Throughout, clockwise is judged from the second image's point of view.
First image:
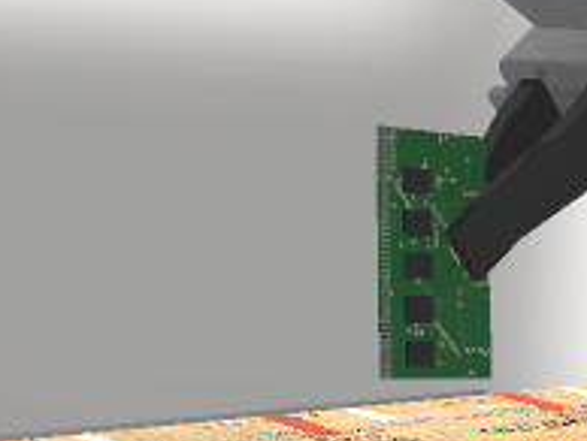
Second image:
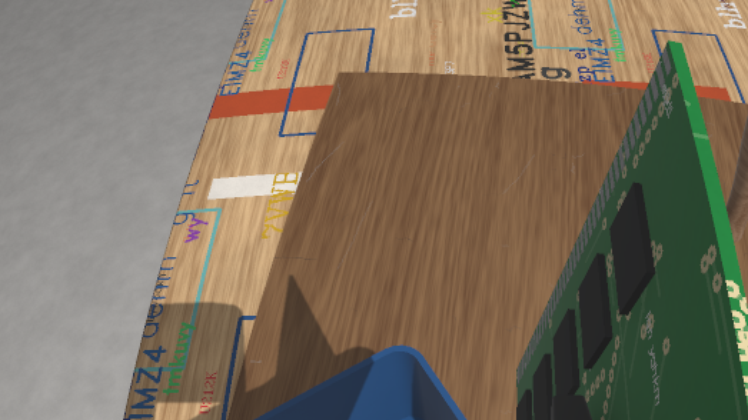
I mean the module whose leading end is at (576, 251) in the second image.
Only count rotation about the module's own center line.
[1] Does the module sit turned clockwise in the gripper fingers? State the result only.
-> yes
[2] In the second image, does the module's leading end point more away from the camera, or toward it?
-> away
